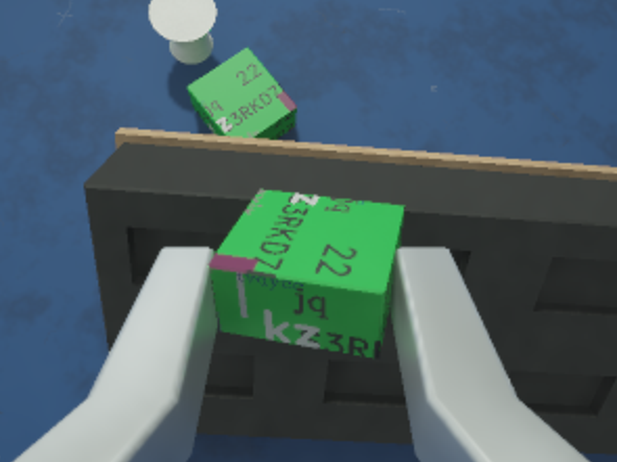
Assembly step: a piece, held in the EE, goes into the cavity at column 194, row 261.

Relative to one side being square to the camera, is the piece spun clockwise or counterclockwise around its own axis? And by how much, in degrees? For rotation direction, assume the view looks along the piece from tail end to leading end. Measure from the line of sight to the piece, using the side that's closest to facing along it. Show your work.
Across its leading end, its midline runs from [263, 219] to [401, 237]
Square to the camera, that would run from [265, 201] to [395, 255]
So it's rolled about 18° counterclockwise
Answer: counterclockwise, 18°
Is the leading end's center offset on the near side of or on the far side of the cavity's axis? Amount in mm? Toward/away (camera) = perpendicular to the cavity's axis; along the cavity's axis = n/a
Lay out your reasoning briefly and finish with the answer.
Leading end at [330, 228], cavity at [194, 261]
Gap along the axis ≈ 9.0 mm
Pushed straight in, it lands at [328, 207]
Its miss has a component of 75.5 px to the near side
Scale that way ≈ 4.42 px/mm
Offset = 75.5 / 4.42 = 17.1 mm
Answer: near side, 17.1 mm
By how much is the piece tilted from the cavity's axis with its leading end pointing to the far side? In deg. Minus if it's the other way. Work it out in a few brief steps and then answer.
Leading end at [330, 228]
20 mm back along its center line: [301, 298]
If it were straight, that would be at [335, 289]
The difference has a component of 17.2 px to the far side
At about 5.66 px/mm, that's 17.2 / 5.66 = 3.0 mm
Its tail end leans asin(3.0 / 20) = 9° that way, so its leading end points to the near side
Answer: -9
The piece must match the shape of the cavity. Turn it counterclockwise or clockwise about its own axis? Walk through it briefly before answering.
Across its leading end, its midline runs from [263, 219] to [401, 237]
Matched to the cavity, that would run from [263, 215] to [400, 242]
So it's rolled about 5° counterclockwise
Answer: clockwise
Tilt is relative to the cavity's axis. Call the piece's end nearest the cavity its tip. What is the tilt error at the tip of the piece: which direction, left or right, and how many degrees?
Right, 13°
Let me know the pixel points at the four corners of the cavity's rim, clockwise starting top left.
[126, 226], [258, 236], [256, 293], [132, 285]
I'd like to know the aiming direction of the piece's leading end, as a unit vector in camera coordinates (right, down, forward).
[0.25, -0.59, 0.77]
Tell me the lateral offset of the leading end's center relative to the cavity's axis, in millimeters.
30.0 mm
